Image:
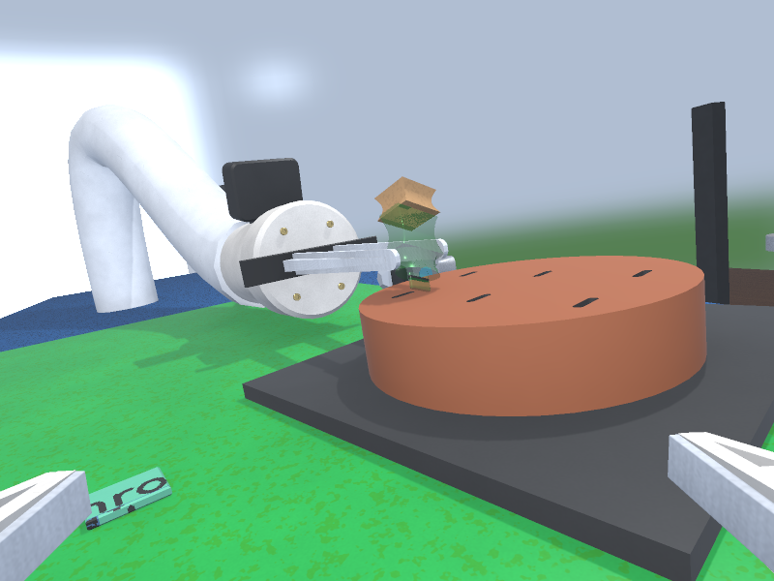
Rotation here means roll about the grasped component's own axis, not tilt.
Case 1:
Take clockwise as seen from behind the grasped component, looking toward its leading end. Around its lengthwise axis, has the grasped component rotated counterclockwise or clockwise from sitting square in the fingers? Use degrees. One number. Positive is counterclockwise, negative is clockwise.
13.5
